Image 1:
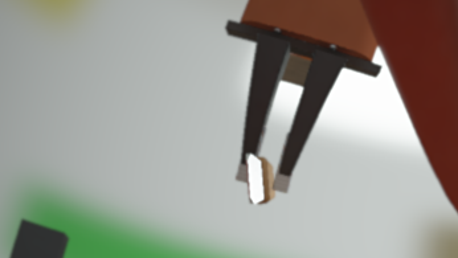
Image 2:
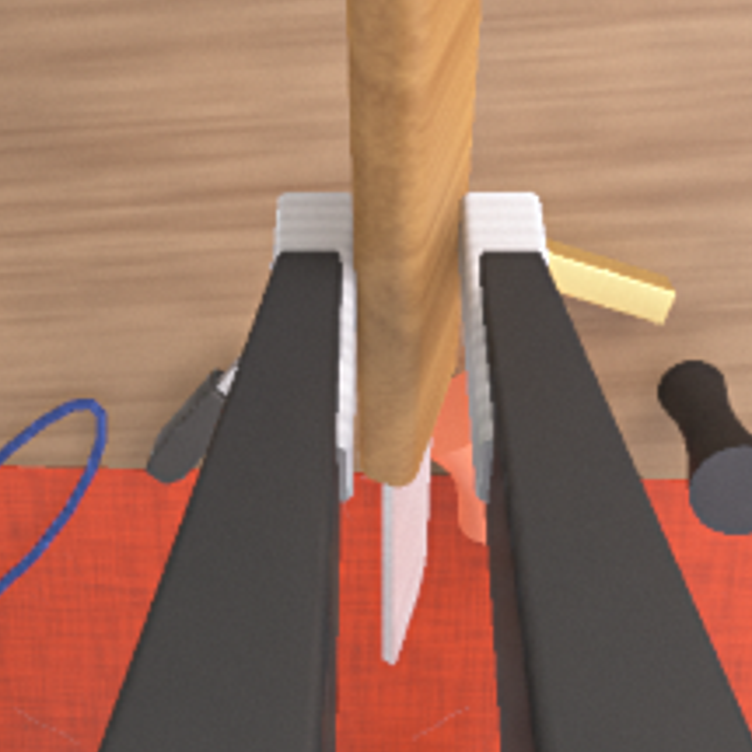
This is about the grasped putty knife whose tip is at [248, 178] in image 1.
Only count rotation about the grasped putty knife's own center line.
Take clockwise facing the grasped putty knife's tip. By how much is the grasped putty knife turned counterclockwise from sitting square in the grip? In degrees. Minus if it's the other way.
20
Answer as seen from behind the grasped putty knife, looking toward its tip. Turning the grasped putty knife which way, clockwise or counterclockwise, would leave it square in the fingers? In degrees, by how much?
20° counterclockwise
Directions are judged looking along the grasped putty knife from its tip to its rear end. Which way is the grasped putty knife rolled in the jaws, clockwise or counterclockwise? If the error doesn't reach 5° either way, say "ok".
counterclockwise
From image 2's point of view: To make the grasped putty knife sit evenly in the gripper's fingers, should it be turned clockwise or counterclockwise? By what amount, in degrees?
20° counterclockwise
